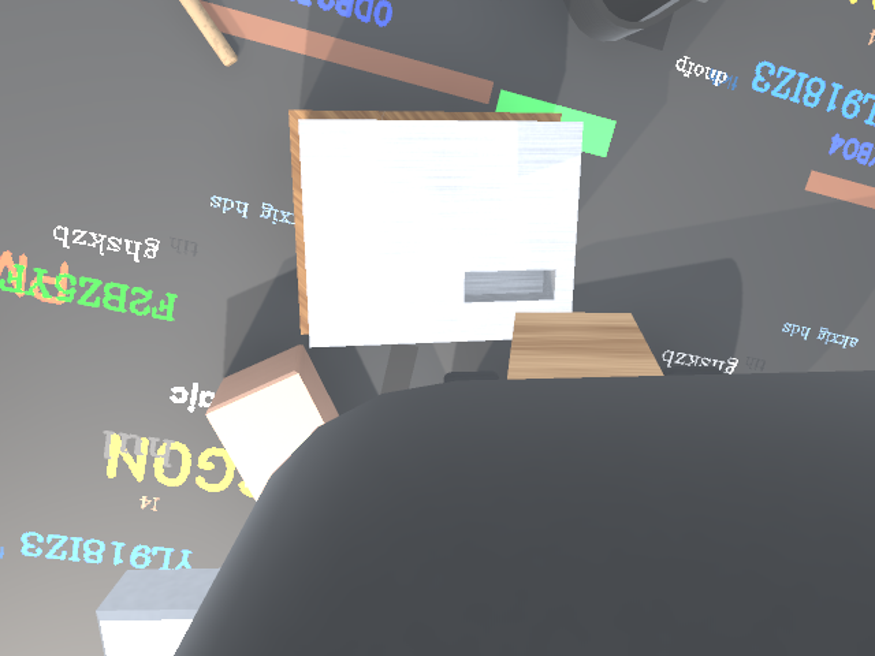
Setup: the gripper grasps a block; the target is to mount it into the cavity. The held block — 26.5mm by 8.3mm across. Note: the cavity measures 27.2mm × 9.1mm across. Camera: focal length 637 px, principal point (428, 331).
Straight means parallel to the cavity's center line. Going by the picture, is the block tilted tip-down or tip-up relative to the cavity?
tip-up

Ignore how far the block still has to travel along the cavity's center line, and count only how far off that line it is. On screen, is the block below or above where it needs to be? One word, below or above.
below

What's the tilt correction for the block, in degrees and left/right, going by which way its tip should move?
17° left

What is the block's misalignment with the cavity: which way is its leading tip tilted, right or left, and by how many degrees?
Right, 17 degrees

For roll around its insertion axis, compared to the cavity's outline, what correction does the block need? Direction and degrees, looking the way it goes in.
Clockwise 2°

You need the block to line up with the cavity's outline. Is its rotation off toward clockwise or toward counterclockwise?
It's off toward counterclockwise.

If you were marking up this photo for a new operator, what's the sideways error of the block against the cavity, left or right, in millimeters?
Right, 5 mm
